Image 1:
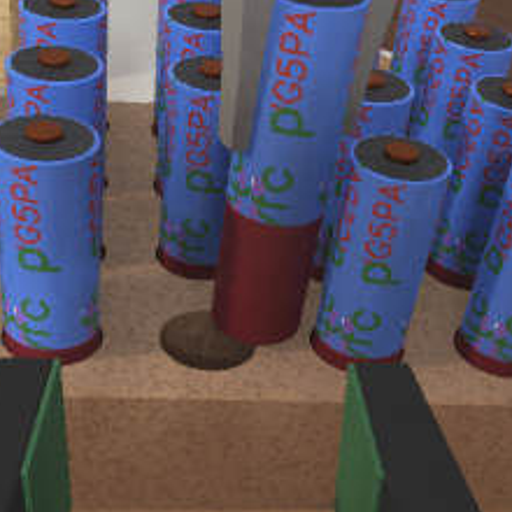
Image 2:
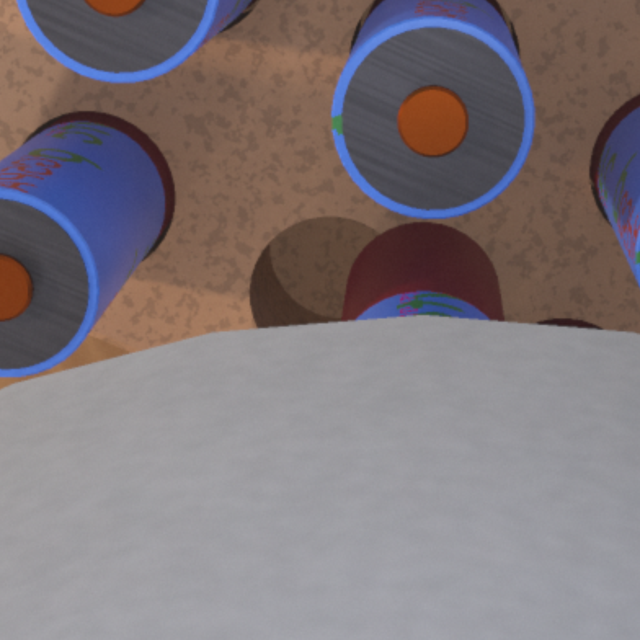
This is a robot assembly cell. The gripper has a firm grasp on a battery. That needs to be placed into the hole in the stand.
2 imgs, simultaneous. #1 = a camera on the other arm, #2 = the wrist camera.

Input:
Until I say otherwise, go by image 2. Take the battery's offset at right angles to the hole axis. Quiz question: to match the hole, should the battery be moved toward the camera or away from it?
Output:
Away from it

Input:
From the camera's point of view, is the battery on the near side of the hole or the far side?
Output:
The near side.

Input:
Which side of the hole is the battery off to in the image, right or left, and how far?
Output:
Right, 10.8 mm

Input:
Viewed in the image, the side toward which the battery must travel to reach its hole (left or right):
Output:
Left

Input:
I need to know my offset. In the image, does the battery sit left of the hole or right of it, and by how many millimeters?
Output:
Right of it, 10.8 mm
